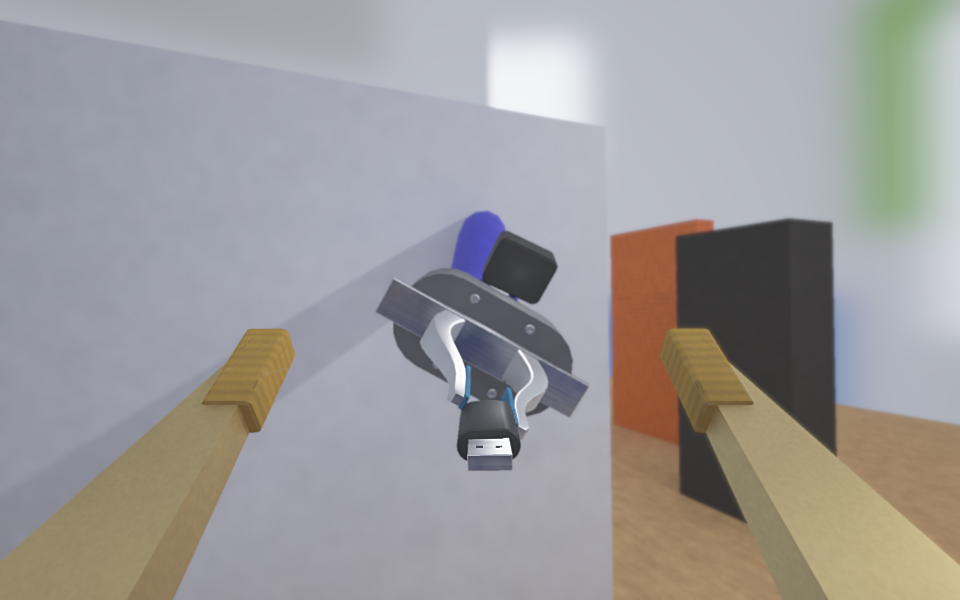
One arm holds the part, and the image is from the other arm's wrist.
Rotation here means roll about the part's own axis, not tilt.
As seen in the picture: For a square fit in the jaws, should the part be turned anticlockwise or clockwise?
clockwise
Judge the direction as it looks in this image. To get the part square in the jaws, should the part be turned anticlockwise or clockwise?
clockwise
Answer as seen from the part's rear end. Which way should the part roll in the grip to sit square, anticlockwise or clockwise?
anticlockwise
